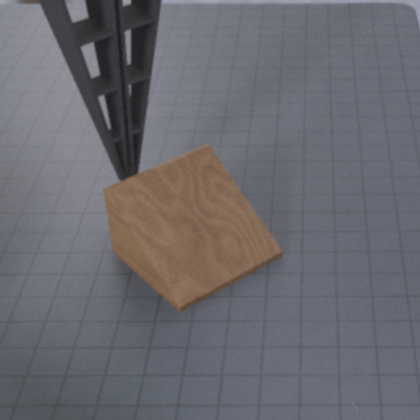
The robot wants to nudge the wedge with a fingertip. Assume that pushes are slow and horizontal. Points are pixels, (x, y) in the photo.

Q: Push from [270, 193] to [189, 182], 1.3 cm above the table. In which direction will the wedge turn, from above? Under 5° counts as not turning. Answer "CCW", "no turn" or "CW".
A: CCW
